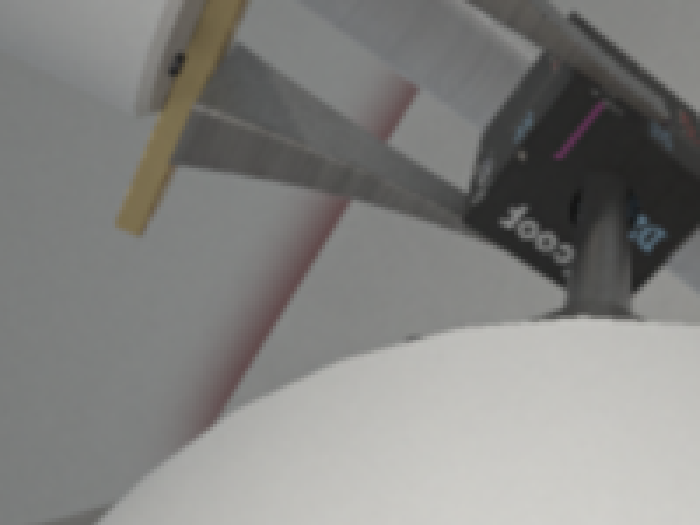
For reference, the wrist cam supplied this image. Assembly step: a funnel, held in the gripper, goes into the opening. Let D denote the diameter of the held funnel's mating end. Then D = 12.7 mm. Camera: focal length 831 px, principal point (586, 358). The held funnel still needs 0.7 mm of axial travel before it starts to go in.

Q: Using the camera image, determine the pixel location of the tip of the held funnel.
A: (605, 189)
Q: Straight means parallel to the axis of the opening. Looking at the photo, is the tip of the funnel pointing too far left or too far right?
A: It's pointing too far right.
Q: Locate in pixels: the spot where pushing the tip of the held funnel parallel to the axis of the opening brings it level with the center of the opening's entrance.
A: (605, 188)
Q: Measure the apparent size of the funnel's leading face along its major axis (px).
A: 46
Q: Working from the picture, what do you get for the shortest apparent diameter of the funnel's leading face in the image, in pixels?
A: 40
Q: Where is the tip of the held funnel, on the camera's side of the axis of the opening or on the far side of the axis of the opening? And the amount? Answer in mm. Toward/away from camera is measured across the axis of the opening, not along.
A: 6 mm to the camera's side
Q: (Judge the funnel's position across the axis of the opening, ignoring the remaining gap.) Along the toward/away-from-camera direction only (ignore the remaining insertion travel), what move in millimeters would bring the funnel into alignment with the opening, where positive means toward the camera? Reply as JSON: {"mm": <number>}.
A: {"mm": -6}
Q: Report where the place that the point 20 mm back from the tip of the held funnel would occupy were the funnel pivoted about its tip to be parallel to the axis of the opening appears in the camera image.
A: (608, 232)
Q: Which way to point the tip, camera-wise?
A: Away from the camera.
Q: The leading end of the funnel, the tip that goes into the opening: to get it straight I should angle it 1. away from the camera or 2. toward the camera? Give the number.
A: 1
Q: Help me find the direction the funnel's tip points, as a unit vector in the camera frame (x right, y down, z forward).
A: [0.05, -0.66, 0.75]
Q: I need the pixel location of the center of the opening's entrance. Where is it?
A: (605, 211)
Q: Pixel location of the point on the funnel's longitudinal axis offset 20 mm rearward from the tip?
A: (602, 238)
